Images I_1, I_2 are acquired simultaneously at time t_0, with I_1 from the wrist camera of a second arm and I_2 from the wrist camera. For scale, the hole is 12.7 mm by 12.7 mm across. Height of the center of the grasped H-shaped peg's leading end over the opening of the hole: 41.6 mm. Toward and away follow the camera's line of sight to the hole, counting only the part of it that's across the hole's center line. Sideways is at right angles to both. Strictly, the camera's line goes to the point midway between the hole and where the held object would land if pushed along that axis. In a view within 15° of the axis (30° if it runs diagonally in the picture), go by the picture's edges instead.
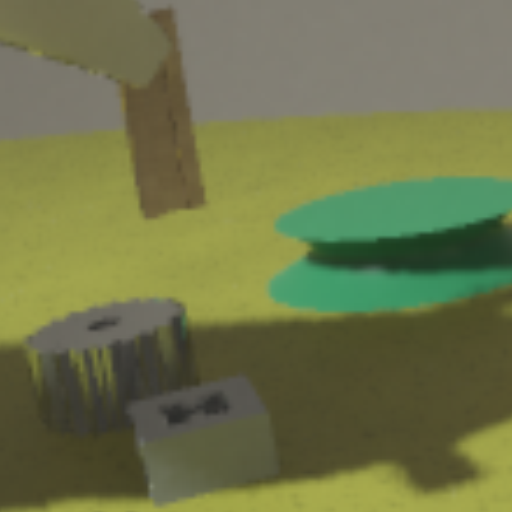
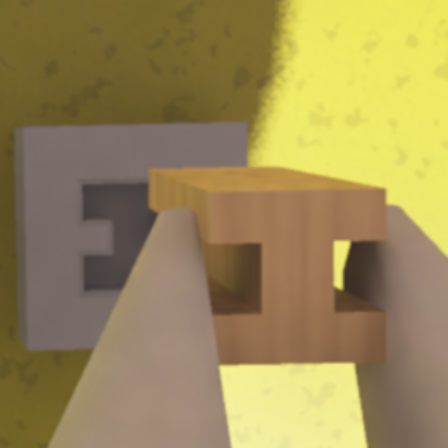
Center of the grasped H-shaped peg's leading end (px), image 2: [214, 232]
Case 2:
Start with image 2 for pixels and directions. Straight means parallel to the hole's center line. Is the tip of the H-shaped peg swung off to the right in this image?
Yes.
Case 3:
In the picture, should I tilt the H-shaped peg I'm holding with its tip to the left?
Yes
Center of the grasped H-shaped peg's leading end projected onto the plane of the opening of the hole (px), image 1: [210, 404]
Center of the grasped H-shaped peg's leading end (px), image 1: [173, 209]
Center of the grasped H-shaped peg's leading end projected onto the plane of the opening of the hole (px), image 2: [143, 209]
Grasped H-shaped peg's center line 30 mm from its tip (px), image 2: [273, 264]
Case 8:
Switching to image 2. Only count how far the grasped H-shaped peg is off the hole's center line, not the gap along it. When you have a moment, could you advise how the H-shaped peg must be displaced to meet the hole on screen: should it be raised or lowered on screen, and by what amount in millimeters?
Lowered, 3.2 mm
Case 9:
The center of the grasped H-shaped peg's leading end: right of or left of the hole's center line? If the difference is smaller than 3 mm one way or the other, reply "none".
none
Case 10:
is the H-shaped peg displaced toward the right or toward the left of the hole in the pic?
toward the right
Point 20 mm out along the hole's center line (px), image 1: [176, 315]
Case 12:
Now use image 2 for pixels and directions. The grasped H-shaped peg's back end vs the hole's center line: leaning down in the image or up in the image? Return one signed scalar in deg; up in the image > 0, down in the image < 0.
-1
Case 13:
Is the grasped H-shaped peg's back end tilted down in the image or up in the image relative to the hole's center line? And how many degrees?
Down, 1 deg
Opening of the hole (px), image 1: [194, 407]
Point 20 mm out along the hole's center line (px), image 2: [165, 249]
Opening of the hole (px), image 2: [136, 236]
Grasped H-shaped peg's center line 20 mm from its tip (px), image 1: [155, 110]
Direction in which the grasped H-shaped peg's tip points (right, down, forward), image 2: [0.02, -0.12, 0.99]
